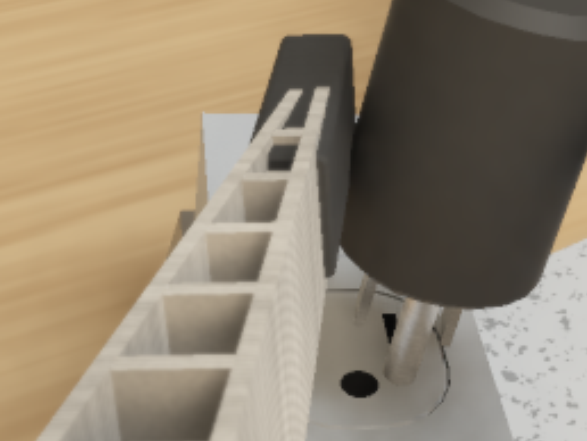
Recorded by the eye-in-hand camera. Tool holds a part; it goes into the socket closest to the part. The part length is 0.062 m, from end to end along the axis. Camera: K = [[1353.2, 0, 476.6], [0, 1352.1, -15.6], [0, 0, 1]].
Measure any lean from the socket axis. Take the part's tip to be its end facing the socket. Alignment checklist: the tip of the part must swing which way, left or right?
right

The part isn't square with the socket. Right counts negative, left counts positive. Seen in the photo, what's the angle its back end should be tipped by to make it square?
7°

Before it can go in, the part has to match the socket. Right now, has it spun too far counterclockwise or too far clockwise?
clockwise

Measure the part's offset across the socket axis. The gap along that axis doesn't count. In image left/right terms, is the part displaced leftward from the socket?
No

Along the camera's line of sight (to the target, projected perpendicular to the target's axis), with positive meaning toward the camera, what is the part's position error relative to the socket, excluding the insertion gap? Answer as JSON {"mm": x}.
{"mm": -2}

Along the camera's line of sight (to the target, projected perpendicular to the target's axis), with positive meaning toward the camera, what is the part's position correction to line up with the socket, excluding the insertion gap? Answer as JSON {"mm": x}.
{"mm": 2}

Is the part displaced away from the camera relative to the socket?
Yes
